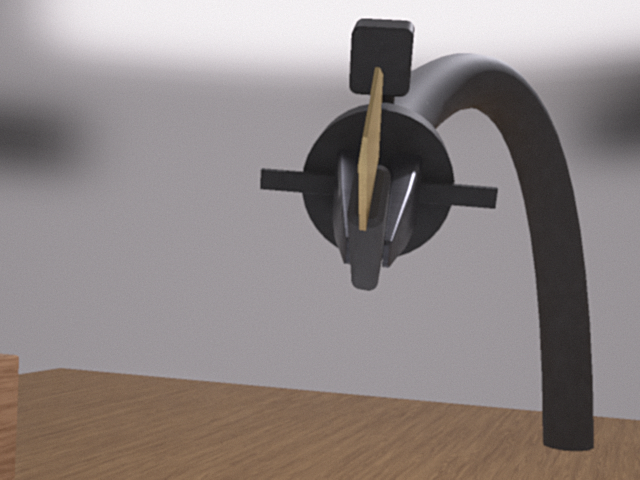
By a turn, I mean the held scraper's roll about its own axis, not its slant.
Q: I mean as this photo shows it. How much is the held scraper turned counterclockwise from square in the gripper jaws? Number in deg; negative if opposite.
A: -4
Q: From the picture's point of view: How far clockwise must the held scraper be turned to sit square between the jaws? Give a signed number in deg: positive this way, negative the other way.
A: -4
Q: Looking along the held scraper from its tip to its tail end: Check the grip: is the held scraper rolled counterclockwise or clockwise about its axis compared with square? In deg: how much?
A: Clockwise, 4°
